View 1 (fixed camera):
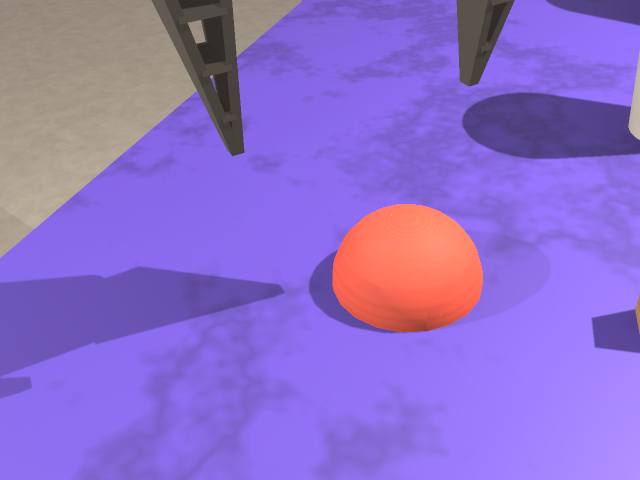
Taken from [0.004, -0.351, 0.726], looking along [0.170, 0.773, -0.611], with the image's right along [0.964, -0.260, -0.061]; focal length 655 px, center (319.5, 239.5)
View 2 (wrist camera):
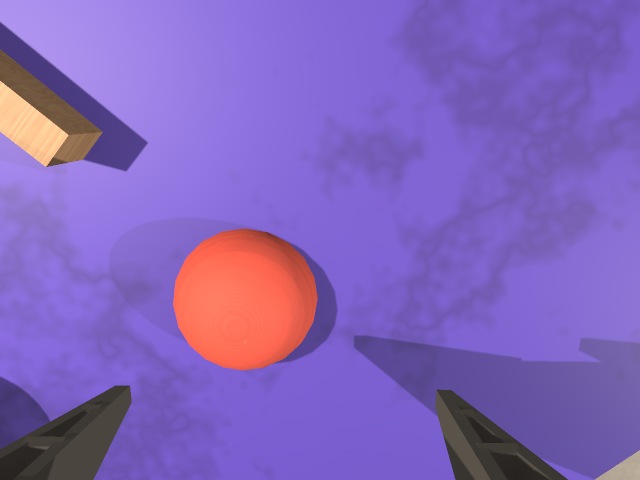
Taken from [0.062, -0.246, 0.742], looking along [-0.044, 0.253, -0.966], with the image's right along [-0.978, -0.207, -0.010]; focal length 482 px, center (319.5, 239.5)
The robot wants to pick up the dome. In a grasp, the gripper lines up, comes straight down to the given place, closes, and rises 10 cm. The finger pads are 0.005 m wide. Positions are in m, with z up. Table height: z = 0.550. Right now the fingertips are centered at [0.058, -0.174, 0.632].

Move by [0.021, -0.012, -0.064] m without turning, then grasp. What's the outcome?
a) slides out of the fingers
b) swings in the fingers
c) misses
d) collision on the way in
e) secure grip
a
